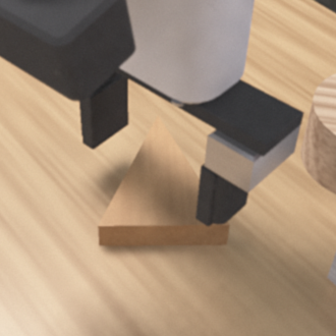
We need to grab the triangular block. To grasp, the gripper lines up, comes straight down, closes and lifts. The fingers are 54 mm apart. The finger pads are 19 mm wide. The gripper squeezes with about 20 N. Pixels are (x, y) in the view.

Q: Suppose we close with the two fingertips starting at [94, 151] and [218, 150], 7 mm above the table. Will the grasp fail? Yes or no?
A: No
